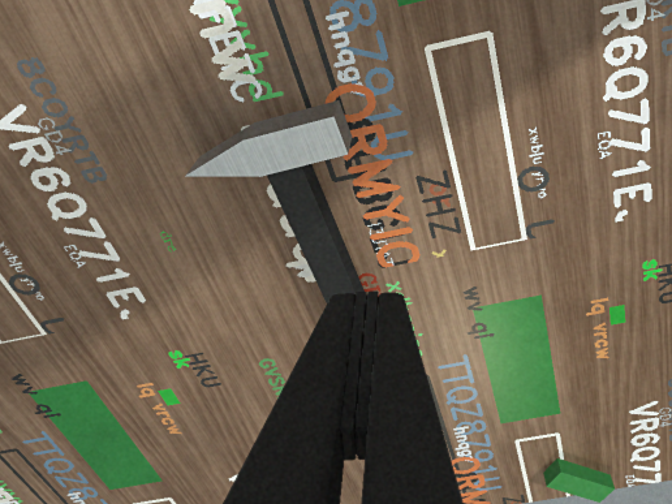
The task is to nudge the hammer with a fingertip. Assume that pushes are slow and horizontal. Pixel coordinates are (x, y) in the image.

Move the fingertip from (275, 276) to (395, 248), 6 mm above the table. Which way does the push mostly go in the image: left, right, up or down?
right

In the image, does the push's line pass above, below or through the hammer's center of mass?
Below it

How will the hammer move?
It slides, and turns counterclockwise by about 35° (seen from above).
